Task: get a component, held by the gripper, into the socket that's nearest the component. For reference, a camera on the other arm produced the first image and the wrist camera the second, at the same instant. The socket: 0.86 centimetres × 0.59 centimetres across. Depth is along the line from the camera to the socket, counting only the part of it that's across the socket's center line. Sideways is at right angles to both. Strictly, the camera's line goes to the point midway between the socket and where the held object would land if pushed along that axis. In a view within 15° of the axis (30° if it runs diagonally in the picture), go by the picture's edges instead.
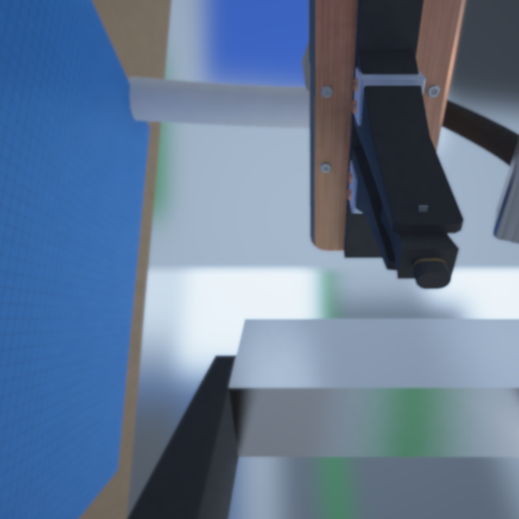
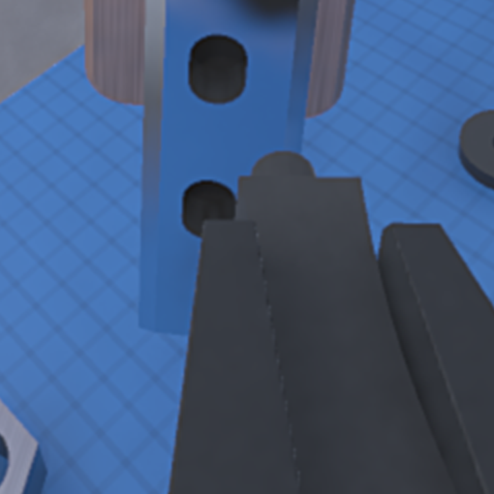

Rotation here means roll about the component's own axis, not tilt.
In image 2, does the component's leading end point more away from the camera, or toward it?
Away
